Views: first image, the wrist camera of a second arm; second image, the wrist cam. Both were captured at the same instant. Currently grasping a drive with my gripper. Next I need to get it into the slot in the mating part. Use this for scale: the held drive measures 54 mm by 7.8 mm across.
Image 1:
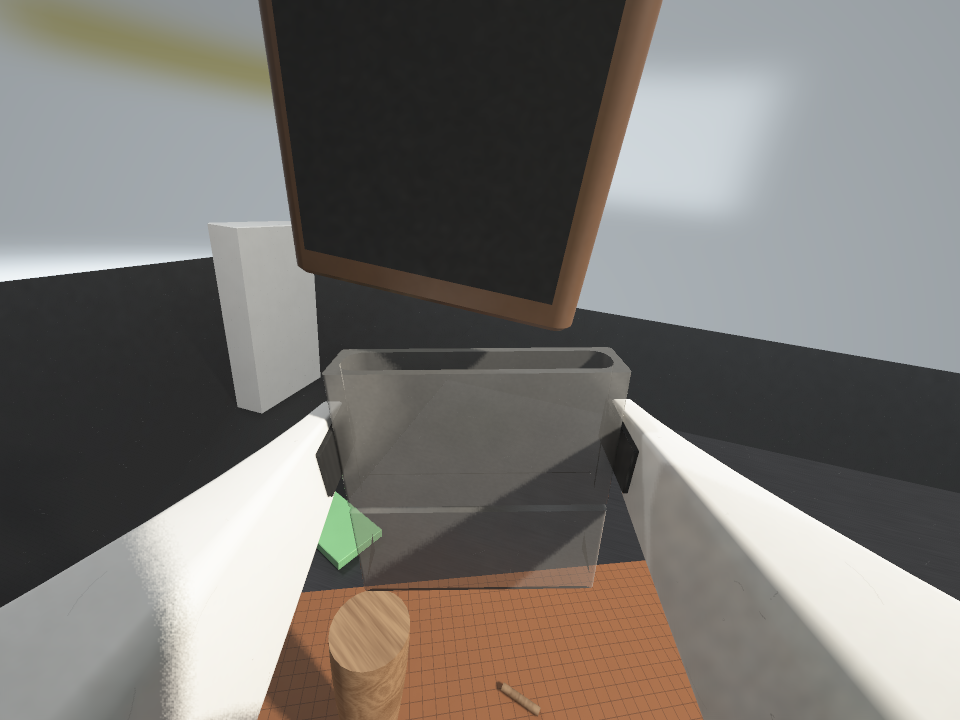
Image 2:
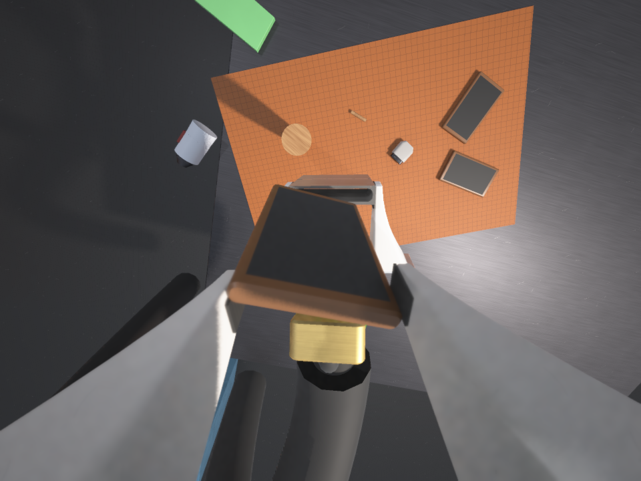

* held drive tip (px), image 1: (428, 294)
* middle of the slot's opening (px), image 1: (477, 360)
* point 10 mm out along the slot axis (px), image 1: (476, 312)
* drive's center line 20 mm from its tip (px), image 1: (433, 178)
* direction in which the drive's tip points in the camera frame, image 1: [-0.12, 0.84, 0.53]
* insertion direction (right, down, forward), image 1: [0.00, 0.91, 0.41]
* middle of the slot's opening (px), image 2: (331, 195)
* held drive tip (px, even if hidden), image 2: (315, 199)
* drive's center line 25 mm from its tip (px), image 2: (315, 215)
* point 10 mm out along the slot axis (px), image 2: (330, 198)
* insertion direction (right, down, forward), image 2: [0.10, -0.36, 0.93]
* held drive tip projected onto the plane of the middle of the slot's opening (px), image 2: (317, 195)
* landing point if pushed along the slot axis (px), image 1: (432, 360)
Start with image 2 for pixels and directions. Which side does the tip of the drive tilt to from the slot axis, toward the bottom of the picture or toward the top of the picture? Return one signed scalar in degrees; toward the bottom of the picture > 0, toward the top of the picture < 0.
-8
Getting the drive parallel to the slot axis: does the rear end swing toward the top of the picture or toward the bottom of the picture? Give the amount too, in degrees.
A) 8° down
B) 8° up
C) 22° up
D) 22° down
B
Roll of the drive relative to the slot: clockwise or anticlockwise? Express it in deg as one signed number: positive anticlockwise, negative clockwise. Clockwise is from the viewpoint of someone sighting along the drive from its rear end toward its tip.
-17
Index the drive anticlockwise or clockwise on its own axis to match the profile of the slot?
anticlockwise
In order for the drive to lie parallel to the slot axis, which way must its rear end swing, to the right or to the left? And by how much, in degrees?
left, 7°
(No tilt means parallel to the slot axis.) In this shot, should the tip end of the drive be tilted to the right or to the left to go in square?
It should be tilted to the right.
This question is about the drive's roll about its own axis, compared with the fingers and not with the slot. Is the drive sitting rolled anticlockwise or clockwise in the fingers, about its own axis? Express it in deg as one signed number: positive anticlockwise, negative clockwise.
-17
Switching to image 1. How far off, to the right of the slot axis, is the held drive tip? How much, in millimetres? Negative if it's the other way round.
-9.1
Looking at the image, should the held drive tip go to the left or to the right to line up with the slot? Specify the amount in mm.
right, 9.1 mm
